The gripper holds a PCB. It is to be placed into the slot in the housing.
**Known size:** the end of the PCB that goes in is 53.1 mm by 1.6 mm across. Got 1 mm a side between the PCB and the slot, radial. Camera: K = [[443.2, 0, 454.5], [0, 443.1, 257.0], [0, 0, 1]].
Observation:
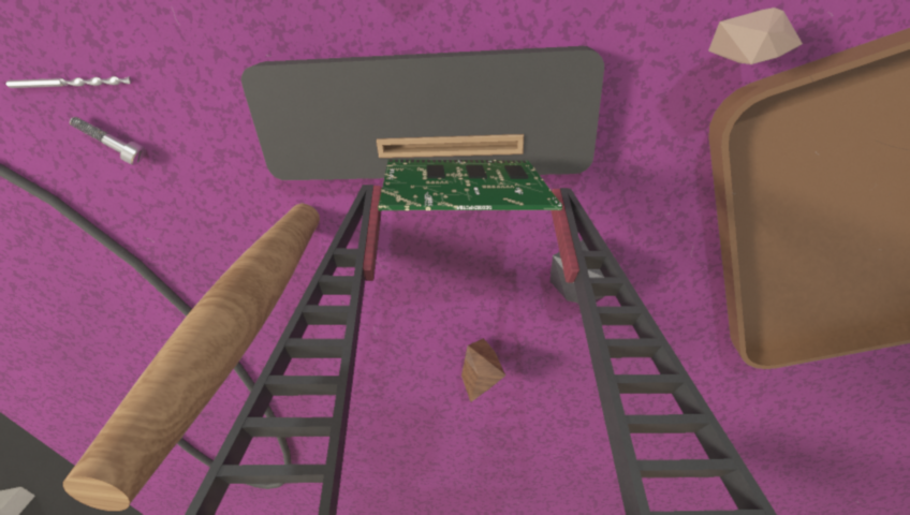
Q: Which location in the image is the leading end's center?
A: (459, 161)

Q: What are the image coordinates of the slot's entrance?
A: (449, 147)

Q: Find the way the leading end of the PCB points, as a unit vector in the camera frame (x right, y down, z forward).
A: [-0.07, -0.48, 0.88]

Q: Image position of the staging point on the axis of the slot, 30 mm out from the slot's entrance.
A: (441, 176)

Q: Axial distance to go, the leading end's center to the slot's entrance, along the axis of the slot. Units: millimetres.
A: 14 mm

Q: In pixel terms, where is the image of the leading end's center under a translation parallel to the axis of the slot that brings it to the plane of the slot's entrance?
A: (461, 149)

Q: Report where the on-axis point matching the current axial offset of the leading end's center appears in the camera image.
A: (446, 159)

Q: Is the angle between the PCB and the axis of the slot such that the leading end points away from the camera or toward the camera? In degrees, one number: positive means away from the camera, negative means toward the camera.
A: 7

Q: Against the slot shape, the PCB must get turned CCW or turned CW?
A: CCW

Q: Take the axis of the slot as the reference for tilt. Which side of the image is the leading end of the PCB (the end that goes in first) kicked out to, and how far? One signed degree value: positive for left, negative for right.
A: 7°

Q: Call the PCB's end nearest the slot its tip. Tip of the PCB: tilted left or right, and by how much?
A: Left by 7°

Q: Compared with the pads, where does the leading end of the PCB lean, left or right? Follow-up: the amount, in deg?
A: Left, 2 degrees
